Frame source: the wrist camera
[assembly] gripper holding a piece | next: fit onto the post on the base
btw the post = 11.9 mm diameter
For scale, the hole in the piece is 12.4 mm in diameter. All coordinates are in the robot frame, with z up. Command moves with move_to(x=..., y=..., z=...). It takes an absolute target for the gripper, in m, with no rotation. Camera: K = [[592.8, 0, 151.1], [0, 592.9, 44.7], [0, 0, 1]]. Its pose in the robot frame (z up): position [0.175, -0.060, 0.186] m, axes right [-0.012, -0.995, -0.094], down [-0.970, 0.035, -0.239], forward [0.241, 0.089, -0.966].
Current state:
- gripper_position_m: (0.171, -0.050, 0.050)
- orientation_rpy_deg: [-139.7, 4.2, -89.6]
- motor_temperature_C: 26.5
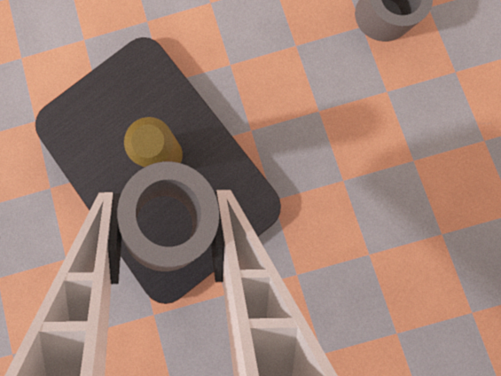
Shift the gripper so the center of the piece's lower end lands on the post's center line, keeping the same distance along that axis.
move_to(x=0.190, y=-0.046, z=0.050)

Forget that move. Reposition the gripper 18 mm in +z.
move_to(x=0.171, y=-0.050, z=0.068)
